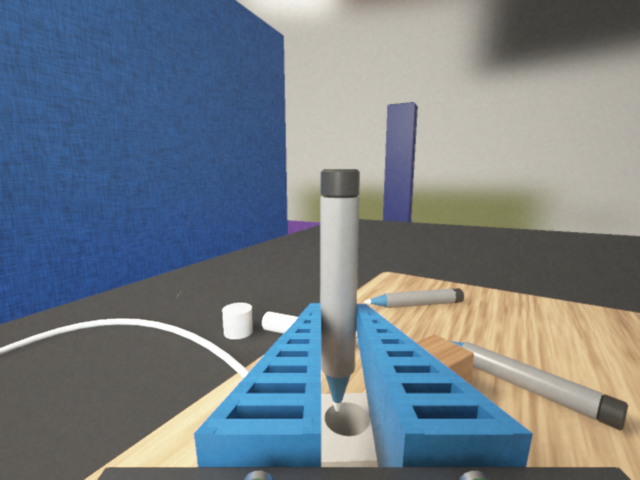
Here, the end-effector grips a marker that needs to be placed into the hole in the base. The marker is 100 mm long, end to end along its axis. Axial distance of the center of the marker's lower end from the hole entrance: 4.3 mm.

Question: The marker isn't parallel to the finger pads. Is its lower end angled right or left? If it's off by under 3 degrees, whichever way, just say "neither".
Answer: neither
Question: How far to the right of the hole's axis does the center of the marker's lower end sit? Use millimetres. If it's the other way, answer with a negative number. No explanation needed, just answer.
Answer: -4.1
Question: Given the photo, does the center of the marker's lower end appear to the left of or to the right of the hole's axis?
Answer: left
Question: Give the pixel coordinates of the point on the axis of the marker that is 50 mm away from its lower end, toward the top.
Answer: (338, 299)
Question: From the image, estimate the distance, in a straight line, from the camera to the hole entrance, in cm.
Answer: 15.6 cm
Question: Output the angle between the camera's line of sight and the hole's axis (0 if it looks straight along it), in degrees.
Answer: 49 degrees
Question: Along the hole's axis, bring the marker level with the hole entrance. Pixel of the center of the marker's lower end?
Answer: (337, 419)
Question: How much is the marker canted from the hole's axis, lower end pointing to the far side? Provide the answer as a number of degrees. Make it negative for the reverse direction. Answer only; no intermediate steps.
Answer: 0
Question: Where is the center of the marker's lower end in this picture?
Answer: (337, 410)
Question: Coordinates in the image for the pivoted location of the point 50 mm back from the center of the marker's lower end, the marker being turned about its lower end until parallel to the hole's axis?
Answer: (338, 299)
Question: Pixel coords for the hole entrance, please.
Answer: (346, 418)
